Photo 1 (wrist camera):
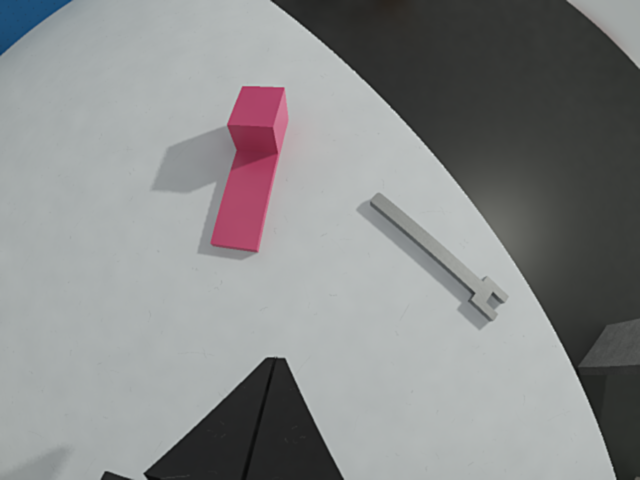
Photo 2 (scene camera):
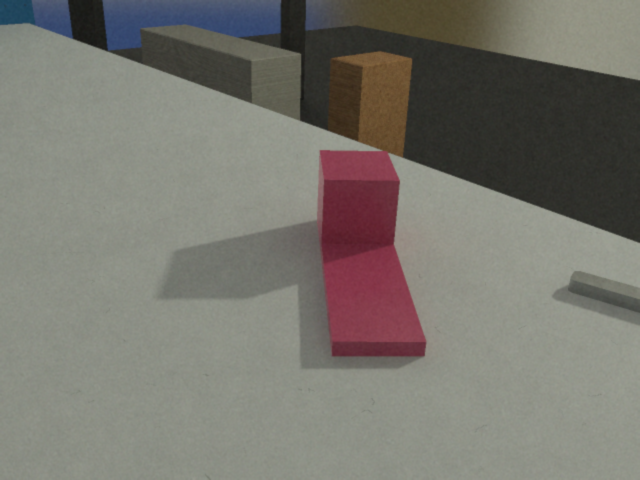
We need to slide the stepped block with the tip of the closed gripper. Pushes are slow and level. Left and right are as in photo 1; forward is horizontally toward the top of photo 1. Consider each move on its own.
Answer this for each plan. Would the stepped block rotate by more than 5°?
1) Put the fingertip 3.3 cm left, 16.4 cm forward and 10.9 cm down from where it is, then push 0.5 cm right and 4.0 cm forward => Yes.
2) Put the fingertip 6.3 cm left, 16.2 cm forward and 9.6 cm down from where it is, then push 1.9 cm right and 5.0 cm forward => No.
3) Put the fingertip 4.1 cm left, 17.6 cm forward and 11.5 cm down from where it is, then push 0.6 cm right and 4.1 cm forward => Yes.
